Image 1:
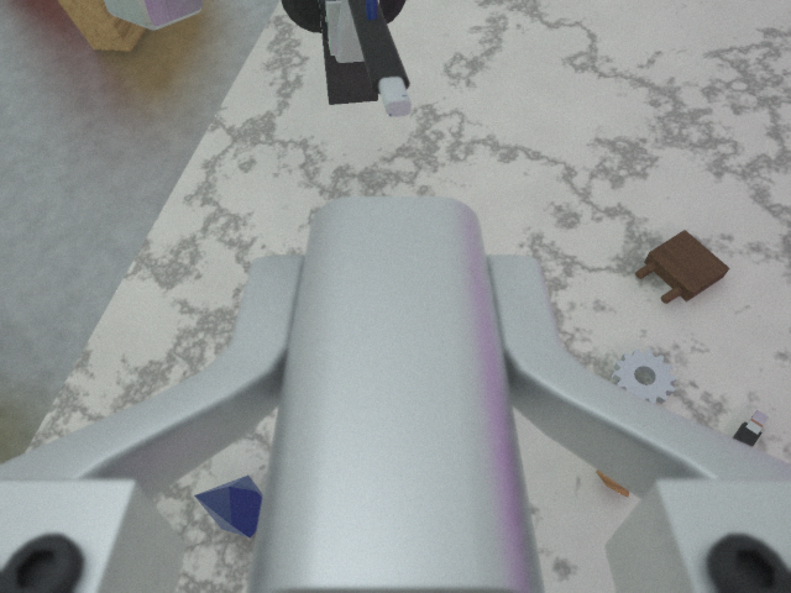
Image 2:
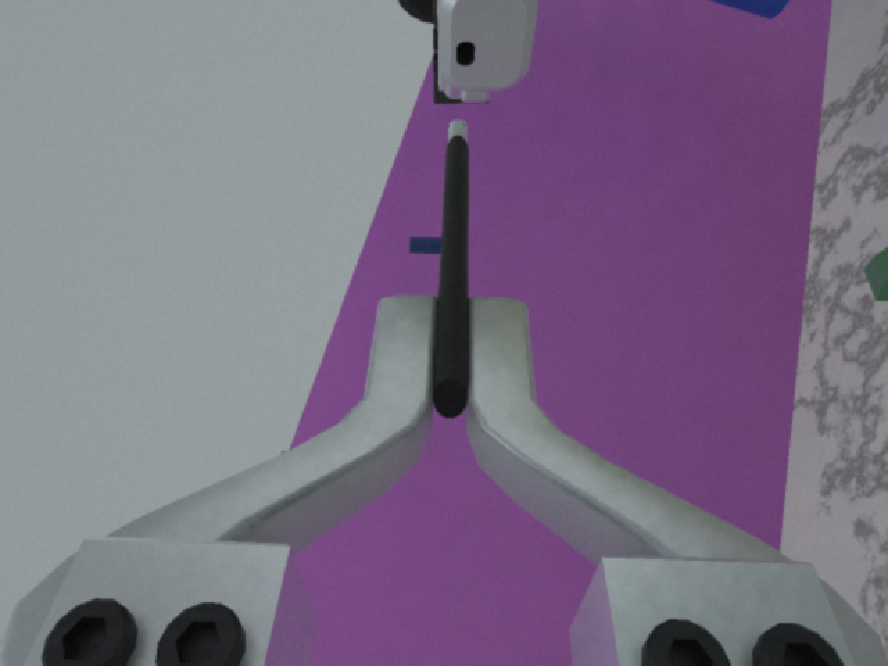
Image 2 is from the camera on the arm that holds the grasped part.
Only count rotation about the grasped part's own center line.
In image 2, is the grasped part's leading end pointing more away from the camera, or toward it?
away

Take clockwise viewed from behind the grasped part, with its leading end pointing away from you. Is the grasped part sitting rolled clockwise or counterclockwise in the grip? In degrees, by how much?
0.0°
